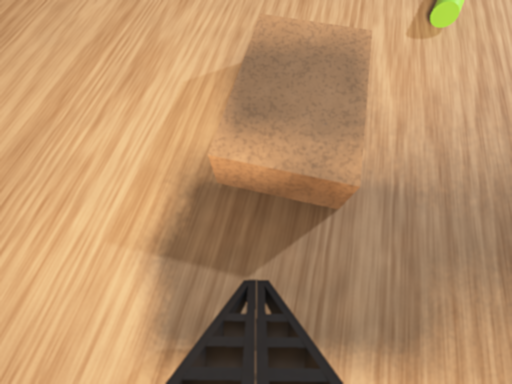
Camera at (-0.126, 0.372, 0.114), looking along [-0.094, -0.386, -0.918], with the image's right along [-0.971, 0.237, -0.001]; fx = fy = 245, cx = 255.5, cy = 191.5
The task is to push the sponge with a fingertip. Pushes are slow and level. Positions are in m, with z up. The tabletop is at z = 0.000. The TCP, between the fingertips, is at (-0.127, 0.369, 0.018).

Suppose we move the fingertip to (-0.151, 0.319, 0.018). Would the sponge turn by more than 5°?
No

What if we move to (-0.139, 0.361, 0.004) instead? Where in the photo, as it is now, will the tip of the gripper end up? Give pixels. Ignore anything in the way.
(278, 263)

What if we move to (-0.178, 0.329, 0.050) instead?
(377, 117)

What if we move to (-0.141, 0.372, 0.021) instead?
(297, 285)

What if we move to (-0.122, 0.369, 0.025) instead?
(241, 289)
